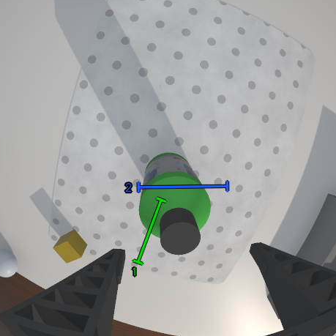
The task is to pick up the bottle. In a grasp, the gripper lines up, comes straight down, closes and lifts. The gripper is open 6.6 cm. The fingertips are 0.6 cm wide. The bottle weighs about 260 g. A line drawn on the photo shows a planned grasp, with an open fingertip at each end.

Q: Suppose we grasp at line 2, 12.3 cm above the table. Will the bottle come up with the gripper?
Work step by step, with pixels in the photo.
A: Open fingertips: [138, 187] and [227, 186]
Way in: clear.
Between the pads: nothing. They close 1.4 cm to the side of it.
Answer: No
